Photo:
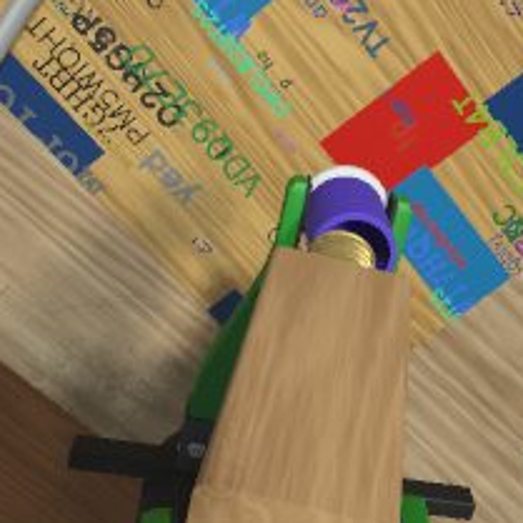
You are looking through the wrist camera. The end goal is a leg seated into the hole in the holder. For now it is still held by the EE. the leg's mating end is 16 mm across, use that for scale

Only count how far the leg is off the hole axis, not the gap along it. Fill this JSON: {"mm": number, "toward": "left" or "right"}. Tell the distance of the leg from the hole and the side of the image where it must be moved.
{"mm": 2.9, "toward": "right"}
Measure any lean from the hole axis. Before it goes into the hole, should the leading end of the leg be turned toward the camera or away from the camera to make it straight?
away
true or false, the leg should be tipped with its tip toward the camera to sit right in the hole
false
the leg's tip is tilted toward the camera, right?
yes
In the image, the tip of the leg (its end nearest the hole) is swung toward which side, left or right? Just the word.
right
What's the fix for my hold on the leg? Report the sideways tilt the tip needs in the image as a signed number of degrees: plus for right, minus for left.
-11°
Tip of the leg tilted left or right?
Right
